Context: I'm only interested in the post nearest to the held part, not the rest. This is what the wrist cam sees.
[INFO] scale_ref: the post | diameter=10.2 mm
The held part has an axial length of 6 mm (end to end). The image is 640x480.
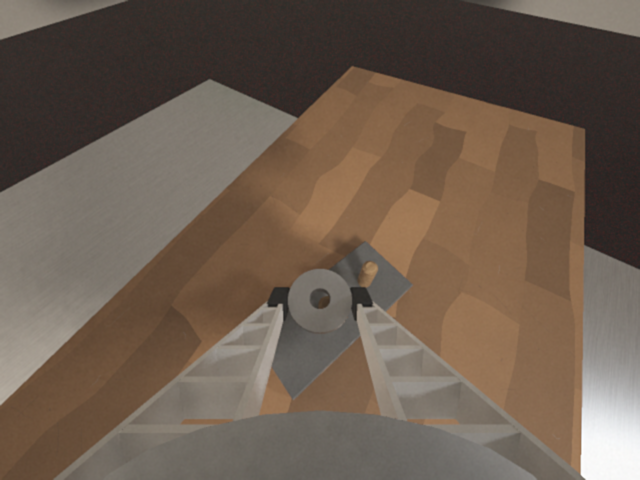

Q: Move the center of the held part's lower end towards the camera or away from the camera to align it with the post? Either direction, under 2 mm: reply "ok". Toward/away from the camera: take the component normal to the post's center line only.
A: ok
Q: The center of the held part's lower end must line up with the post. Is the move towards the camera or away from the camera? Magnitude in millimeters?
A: Away, 1.0 mm
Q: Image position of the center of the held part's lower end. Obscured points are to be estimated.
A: [319, 301]
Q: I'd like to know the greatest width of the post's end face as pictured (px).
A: 10 px
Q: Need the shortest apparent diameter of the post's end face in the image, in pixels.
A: 10 px
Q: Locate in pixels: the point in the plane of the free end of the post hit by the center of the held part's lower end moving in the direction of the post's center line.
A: [319, 304]
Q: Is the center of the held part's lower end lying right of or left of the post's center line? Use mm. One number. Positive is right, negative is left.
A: -4.2
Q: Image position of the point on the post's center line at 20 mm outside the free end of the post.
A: [327, 292]
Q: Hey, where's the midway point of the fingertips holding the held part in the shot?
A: [320, 294]
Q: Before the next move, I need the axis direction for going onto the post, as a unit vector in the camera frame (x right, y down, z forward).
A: [0.00, 0.51, 0.86]
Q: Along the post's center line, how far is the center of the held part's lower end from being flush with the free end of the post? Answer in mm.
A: 6.7 mm
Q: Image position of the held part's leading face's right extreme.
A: [350, 303]
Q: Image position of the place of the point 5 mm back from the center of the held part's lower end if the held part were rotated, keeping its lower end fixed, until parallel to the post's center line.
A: [319, 298]
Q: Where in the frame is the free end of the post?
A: [326, 303]
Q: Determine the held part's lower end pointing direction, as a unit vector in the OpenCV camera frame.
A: [0.00, 0.51, 0.86]
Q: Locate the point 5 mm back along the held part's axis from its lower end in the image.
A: [319, 298]
